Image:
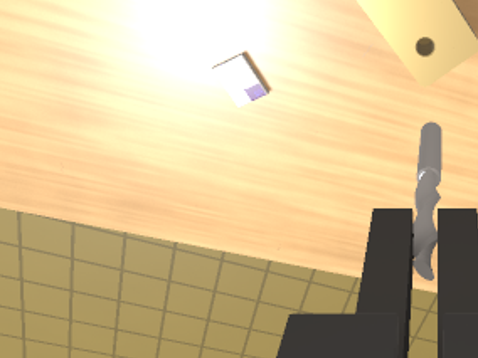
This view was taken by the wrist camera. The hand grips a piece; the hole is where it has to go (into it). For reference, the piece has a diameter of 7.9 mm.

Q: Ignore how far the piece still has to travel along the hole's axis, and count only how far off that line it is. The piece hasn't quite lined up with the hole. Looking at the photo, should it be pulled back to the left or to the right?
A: It should be pulled back to the right.
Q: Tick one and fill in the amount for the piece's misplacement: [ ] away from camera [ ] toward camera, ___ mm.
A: Away from camera, 9.0 mm
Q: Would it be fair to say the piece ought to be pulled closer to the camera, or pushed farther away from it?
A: pulled
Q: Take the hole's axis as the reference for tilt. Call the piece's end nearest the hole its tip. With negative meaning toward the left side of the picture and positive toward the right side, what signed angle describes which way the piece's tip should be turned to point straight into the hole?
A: -5°
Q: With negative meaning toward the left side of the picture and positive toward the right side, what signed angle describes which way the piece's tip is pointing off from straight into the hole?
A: +5°
